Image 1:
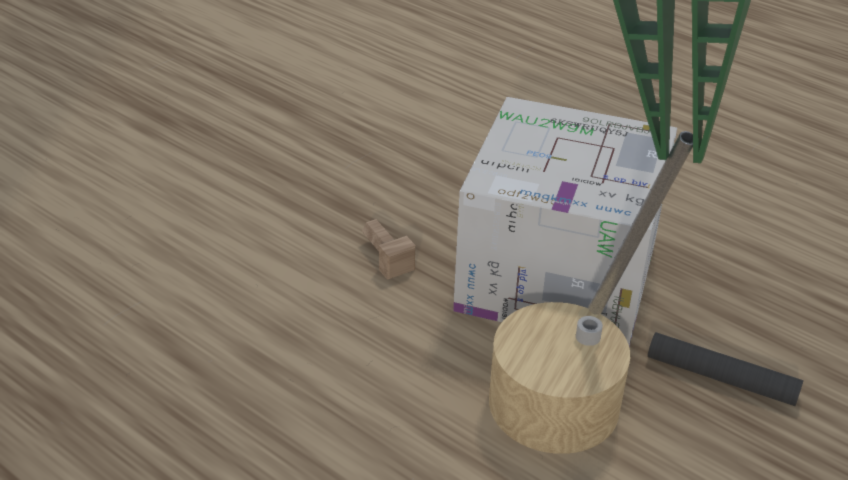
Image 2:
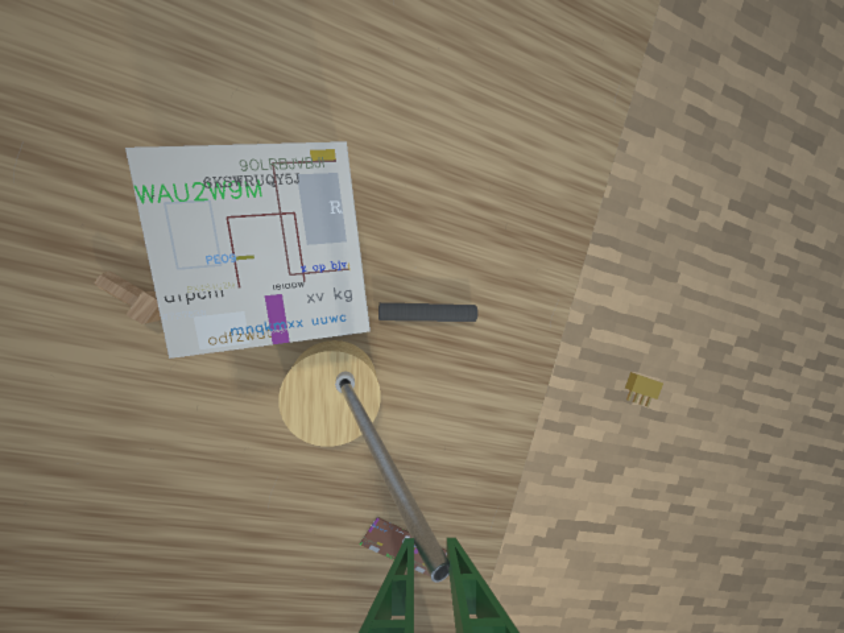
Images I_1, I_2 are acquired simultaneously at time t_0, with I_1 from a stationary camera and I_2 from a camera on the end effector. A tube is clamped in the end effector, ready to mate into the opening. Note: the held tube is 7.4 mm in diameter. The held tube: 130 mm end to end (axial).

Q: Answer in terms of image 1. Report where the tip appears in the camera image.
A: [595, 308]
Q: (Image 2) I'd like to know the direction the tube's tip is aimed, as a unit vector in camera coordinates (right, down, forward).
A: [-0.43, -0.27, 0.86]
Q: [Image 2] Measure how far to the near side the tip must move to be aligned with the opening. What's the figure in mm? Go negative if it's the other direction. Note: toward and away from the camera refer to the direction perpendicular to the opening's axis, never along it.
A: -0.4
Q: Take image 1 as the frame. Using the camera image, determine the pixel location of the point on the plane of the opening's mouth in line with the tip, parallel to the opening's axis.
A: [592, 324]
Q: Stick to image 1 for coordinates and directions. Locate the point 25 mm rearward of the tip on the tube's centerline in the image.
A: [610, 280]
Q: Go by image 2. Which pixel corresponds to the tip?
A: [346, 388]
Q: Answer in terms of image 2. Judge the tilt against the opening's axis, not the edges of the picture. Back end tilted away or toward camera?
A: away
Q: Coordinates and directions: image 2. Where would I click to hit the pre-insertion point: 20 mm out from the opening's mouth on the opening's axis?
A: [344, 394]
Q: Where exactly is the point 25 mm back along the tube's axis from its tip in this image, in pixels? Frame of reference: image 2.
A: [356, 408]
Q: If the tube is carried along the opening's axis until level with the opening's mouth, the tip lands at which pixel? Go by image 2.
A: [347, 383]
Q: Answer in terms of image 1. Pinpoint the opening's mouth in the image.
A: [590, 323]
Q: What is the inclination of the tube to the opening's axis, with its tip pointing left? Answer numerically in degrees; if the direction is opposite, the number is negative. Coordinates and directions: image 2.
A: 14.3
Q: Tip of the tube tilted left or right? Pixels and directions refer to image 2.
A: Left
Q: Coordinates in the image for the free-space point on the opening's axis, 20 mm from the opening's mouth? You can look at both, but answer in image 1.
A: [594, 294]
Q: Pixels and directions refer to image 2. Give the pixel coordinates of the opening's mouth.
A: [344, 384]
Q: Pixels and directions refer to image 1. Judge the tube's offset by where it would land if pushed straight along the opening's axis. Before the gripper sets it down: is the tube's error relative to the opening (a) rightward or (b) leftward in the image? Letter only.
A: a
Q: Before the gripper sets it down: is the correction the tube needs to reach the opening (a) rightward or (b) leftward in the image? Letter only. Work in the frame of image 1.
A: b
